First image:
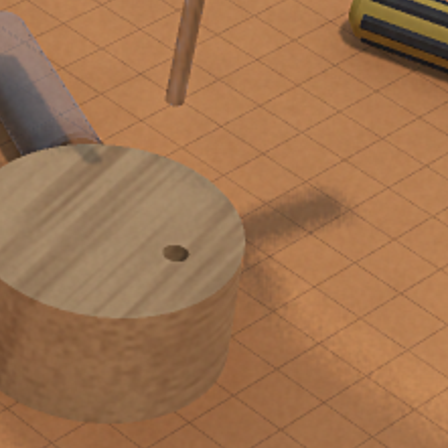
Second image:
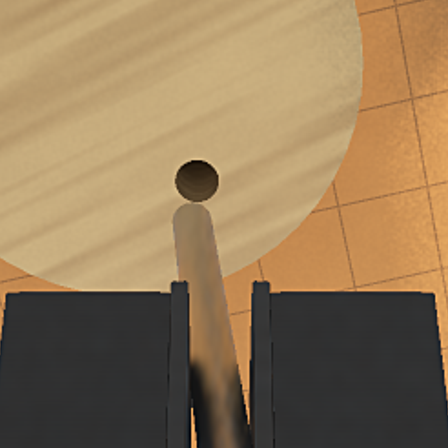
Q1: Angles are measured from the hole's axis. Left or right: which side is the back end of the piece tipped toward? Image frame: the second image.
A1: Right
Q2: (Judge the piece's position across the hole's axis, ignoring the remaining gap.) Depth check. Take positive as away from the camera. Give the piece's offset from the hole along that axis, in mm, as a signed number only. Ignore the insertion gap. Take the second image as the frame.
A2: -8.0
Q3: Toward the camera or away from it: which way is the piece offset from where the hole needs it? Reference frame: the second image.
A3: Toward
